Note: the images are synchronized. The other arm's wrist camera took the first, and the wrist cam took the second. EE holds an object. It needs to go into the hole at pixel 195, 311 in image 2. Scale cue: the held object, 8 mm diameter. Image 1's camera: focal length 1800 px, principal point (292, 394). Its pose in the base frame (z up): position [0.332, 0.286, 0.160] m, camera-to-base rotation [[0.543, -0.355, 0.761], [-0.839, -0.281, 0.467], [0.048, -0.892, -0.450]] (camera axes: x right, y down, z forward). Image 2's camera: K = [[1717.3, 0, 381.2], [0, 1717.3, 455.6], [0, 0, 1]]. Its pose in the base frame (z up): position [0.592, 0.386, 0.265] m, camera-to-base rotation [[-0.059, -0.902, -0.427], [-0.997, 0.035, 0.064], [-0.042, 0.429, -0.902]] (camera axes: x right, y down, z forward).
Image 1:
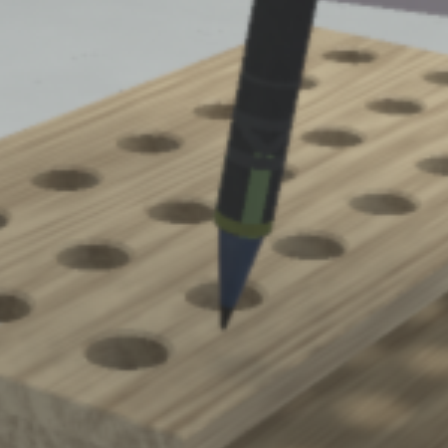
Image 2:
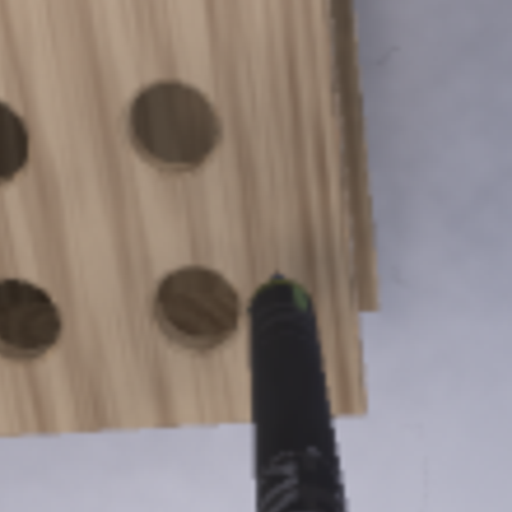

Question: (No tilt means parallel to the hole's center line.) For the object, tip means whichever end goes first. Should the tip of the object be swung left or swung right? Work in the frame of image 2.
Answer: It should be swung right.
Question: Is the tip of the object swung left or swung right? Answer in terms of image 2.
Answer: It's swung left.
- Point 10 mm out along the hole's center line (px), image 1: (127, 283)
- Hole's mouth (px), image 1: (127, 348)
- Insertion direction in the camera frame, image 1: [-0.05, 0.89, 0.45]
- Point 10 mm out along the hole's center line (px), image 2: (184, 339)
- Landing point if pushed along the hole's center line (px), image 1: (222, 357)
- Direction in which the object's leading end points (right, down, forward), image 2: [-0.08, -0.37, 0.92]
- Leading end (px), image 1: (223, 328)
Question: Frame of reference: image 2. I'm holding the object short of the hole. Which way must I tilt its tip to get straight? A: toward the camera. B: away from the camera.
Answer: A
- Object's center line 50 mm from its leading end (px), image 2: (291, 410)
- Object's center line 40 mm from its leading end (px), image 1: (275, 51)
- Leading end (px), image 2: (277, 275)
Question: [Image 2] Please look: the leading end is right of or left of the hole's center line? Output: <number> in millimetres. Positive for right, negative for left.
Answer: 8.5
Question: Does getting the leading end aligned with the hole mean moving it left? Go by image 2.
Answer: Yes
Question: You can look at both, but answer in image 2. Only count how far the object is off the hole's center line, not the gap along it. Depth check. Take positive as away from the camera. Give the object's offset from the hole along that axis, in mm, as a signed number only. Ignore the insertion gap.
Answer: -10.3
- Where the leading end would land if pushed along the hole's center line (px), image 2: (280, 263)
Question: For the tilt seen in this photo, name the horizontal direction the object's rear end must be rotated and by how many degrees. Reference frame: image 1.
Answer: Left, 8°
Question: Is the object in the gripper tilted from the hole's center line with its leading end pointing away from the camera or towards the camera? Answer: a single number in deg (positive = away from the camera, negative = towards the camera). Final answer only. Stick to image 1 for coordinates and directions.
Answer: 2
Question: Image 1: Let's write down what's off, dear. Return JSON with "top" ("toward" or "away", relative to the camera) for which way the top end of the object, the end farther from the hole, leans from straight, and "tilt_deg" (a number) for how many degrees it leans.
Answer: {"top": "toward", "tilt_deg": 2}
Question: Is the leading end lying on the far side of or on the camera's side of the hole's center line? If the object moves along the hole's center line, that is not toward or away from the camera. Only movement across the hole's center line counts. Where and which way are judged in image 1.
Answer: Camera's side
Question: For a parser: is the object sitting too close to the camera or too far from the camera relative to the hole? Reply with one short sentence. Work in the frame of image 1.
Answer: It is too close to the camera.
